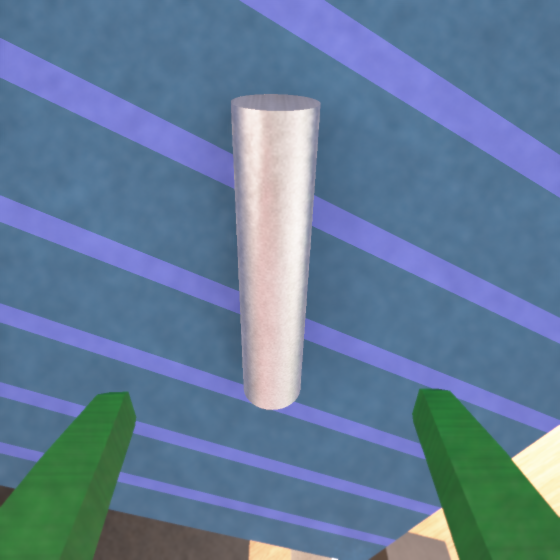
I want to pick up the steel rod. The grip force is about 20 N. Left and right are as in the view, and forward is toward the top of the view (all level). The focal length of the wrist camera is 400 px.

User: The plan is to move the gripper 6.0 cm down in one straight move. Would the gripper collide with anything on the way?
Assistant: No

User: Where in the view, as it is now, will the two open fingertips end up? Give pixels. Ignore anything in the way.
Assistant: [179, 271] and [367, 270]
